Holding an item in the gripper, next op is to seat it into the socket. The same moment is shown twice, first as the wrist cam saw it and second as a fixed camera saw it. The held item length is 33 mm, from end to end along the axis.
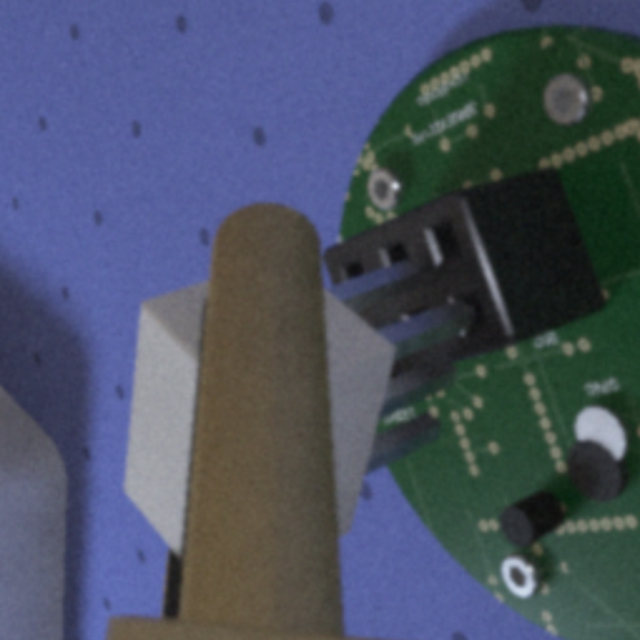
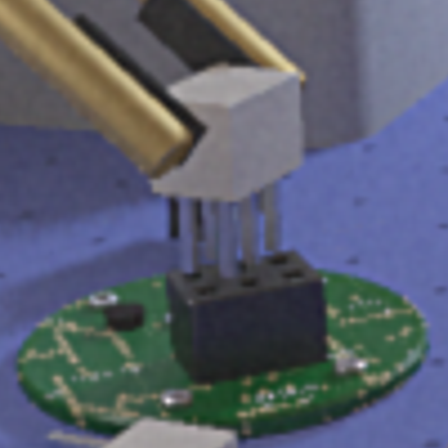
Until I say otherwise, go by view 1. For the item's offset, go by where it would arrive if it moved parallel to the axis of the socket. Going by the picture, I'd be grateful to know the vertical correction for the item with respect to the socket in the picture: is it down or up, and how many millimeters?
Up, 6.4 mm
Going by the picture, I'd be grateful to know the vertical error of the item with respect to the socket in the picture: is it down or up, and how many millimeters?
Down, 6.4 mm
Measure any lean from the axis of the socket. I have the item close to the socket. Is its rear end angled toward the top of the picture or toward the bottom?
Bottom
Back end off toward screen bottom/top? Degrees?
Toward screen bottom, 2°
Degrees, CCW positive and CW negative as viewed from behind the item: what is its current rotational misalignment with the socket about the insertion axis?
43°
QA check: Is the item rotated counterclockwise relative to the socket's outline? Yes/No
Yes
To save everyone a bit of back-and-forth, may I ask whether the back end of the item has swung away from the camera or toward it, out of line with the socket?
Away
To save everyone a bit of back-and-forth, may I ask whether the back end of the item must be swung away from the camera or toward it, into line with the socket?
Toward
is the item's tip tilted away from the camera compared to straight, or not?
no
